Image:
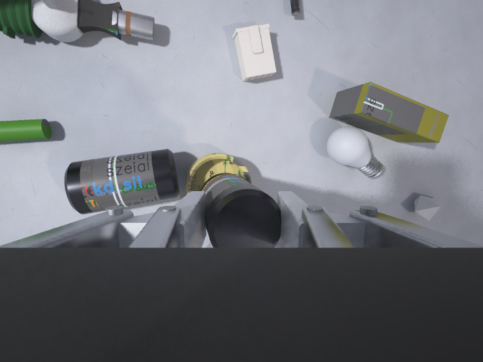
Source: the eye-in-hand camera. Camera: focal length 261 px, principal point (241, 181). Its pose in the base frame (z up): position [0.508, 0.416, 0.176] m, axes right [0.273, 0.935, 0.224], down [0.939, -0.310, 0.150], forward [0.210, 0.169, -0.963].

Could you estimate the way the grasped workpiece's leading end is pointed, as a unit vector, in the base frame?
[0.00, 0.00, -1.00]

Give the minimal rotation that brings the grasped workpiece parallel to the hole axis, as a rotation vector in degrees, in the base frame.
[0, 0, 0]

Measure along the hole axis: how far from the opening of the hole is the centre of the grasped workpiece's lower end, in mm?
Hard to tell when looking along the axis: roughly 6 to 24 mm. A look from the side would settle it.

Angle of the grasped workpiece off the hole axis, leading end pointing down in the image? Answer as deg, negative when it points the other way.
0.0

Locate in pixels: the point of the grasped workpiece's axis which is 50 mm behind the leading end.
(244, 224)

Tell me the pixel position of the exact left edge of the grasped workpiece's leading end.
(202, 198)

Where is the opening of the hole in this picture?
(219, 187)

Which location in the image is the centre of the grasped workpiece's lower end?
(224, 197)

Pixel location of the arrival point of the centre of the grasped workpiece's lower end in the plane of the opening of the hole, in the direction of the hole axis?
(221, 193)

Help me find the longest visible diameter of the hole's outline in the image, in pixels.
57 px

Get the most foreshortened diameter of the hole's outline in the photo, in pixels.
55 px

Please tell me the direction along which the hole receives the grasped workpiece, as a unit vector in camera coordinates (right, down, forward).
[-0.22, -0.15, 0.96]

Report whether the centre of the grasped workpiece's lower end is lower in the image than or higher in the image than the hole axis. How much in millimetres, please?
Lower, 4.0 mm

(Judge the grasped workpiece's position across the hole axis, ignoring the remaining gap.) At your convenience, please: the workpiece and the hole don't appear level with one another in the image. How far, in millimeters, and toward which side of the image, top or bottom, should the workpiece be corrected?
Toward the top, 4.0 mm

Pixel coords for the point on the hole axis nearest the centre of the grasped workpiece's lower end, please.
(222, 190)

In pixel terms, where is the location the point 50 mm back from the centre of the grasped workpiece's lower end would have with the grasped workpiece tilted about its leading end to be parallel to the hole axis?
(244, 224)
